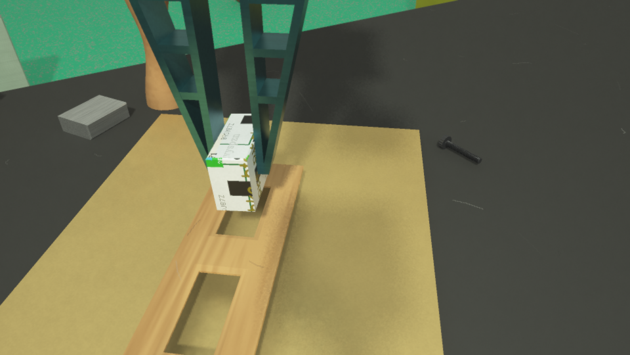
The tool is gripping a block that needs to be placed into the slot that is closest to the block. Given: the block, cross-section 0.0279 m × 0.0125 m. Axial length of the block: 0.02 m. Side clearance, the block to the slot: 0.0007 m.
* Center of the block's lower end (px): [246, 185]
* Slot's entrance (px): [244, 207]
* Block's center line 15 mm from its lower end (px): [240, 148]
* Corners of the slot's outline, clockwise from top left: [237, 182], [271, 185], [253, 235], [215, 232]
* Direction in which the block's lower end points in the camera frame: [0.05, 0.81, 0.59]
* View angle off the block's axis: 54 degrees
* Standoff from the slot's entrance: 15.7 mm
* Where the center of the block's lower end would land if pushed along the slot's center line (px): [250, 219]
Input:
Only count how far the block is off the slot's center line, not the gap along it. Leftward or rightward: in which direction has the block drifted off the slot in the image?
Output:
Rightward
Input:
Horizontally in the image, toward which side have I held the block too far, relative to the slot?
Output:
The right.
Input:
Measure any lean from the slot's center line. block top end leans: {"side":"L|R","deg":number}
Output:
{"side":"L","deg":3}
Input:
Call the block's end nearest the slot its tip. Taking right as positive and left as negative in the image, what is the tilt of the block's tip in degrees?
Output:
3°
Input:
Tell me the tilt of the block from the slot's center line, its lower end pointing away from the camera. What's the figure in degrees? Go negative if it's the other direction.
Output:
-1
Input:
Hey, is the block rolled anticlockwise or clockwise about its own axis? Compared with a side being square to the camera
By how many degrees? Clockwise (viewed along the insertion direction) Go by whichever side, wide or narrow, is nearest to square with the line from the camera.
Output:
19 degrees clockwise
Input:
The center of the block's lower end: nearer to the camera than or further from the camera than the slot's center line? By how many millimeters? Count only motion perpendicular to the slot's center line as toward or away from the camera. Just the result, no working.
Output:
7.4 mm nearer
